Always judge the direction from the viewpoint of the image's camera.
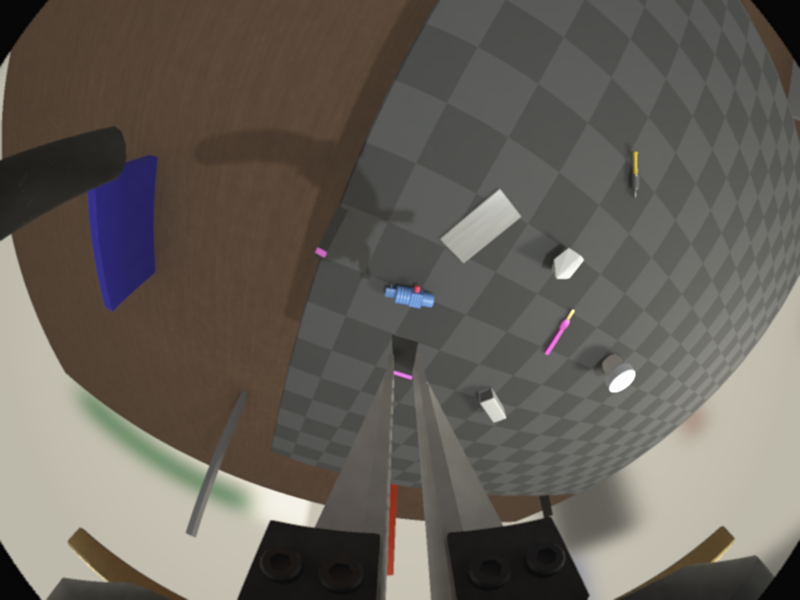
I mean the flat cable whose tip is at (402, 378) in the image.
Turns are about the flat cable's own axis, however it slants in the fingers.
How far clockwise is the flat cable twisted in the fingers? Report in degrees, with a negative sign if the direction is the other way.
17
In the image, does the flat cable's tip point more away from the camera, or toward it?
away
